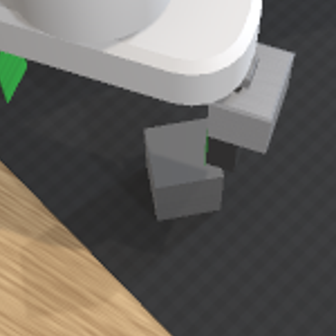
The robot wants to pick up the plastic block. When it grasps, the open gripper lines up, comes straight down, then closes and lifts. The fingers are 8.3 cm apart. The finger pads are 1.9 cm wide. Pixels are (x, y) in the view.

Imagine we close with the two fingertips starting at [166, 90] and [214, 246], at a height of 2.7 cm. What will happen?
It's held firmly, and lifts cleanly.
